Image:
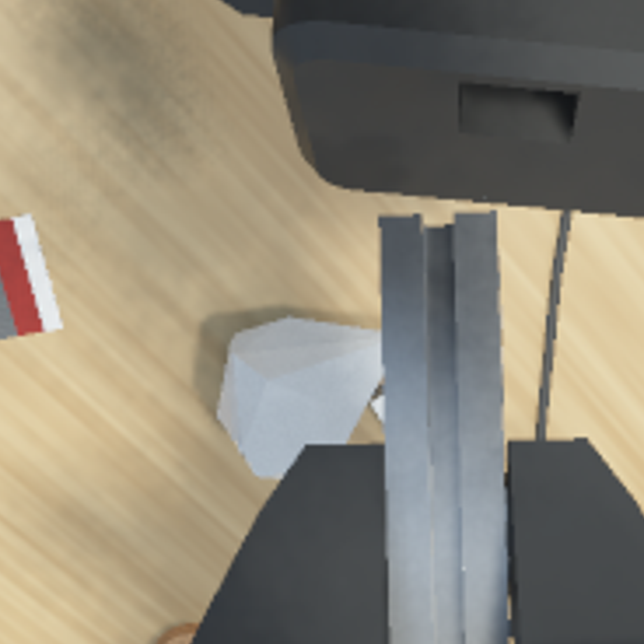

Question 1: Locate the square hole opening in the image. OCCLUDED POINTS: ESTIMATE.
[516, 114]
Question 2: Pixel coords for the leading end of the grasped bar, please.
[441, 233]
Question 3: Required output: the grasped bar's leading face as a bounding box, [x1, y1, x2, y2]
[378, 210, 499, 255]
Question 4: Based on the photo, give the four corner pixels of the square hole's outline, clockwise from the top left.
[458, 81], [580, 93], [569, 143], [458, 133]
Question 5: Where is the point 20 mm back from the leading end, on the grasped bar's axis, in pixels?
[447, 458]
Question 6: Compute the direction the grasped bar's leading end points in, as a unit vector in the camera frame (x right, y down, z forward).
[-0.03, -1.00, 0.05]
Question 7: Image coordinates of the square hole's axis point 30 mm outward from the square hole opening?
[485, 449]
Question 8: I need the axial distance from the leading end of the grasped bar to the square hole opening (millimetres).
11.2
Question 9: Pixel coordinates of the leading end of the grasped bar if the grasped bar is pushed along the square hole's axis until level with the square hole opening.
[453, 109]
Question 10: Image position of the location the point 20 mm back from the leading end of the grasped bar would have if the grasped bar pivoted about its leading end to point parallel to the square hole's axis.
[420, 457]
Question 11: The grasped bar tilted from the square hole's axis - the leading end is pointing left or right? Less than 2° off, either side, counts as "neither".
left
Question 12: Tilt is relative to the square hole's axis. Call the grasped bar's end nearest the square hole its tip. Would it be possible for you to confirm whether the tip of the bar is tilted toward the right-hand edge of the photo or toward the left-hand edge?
It is tilted toward the left-hand edge.
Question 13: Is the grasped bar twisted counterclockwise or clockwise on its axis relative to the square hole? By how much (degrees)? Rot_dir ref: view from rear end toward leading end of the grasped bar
3.5° counterclockwise
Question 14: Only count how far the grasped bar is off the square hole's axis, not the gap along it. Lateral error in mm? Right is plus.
-5.6 mm
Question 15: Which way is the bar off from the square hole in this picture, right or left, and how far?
Left, 5.6 mm
